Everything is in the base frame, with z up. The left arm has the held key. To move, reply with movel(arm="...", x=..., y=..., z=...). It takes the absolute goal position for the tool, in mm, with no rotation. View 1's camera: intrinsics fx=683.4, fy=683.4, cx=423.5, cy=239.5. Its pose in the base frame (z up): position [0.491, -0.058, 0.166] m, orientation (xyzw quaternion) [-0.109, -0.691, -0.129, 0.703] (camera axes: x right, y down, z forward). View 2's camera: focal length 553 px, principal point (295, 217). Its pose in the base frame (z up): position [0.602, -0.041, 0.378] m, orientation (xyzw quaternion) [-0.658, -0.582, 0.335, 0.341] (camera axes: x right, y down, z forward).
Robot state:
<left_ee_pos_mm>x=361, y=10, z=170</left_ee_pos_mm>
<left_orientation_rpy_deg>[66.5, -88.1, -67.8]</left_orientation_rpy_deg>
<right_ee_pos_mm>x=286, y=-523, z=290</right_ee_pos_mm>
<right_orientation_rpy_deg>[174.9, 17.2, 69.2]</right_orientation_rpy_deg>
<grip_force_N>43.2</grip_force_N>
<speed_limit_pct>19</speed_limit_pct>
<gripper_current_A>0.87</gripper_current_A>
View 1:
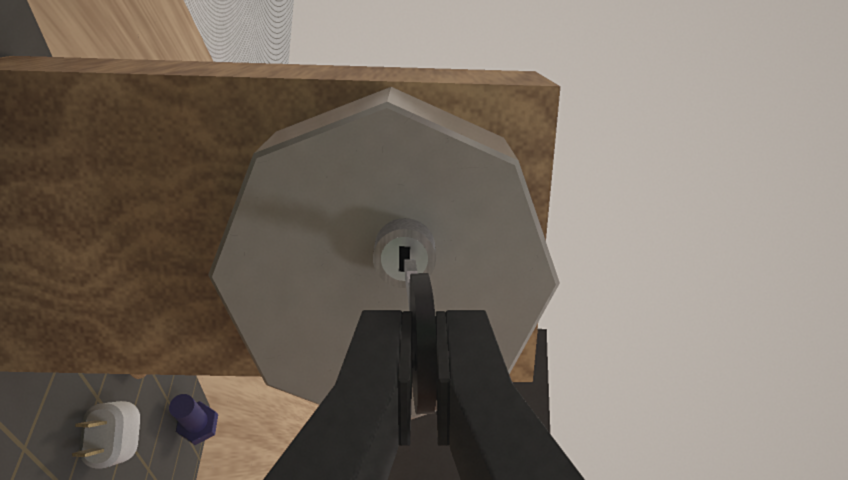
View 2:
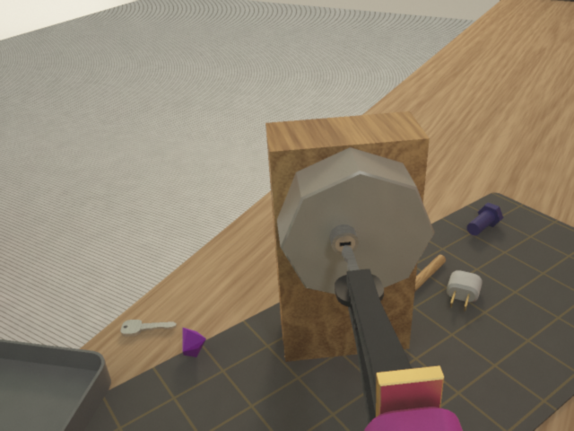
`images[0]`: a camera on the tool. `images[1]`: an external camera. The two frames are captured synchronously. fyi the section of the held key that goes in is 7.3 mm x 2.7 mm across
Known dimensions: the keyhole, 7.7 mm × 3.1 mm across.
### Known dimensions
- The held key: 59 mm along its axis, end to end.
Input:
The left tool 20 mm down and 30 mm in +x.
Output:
movel(arm="left", x=391, y=10, z=150)
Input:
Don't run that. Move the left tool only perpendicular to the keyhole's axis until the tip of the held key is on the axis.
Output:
movel(arm="left", x=361, y=11, z=169)
